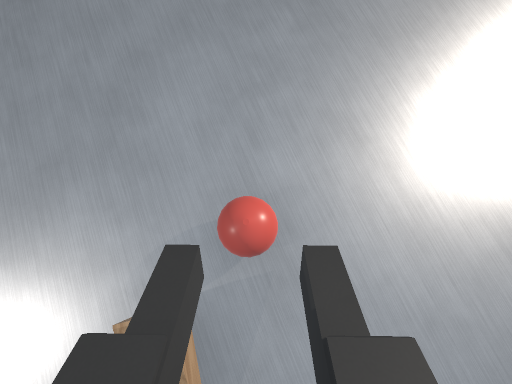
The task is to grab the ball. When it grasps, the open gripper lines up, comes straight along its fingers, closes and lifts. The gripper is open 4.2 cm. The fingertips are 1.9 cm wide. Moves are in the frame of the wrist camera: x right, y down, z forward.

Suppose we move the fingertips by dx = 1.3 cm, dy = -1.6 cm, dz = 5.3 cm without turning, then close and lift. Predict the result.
A finger hits the ball on the way in.

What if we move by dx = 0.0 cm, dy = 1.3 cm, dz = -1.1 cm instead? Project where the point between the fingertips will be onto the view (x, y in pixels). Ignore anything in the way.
(250, 303)

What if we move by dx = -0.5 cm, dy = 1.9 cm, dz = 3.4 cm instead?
(243, 280)

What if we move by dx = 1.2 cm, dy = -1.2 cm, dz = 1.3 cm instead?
(278, 228)

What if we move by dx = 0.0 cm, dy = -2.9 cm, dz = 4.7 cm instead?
(252, 192)

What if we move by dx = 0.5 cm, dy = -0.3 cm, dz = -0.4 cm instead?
(263, 255)

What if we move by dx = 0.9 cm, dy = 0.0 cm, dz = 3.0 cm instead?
(268, 245)

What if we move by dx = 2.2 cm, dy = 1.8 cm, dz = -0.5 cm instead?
(304, 309)
